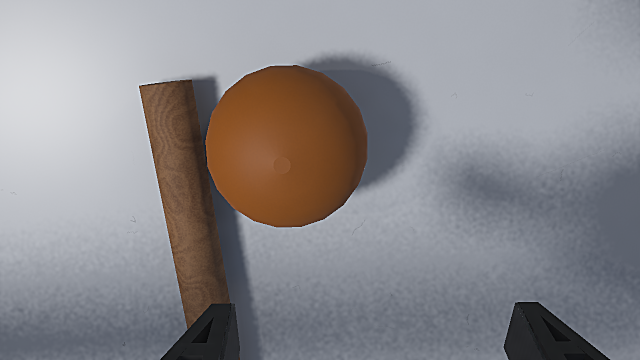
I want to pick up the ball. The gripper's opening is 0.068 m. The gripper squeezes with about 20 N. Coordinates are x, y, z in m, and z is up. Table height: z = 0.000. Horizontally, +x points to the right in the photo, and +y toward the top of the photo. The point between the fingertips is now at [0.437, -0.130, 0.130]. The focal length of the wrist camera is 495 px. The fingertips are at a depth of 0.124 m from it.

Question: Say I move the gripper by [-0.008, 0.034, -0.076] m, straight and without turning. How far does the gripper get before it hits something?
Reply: About 0.072 m

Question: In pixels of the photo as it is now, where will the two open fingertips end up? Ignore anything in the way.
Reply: [242, 137] and [421, 137]

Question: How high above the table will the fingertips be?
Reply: 0.054 m

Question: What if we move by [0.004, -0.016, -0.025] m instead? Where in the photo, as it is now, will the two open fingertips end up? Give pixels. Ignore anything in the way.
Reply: [266, 329] and [487, 327]

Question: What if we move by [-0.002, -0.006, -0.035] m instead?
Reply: [249, 284] and [460, 283]

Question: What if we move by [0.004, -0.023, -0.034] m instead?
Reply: [270, 334] and [477, 333]
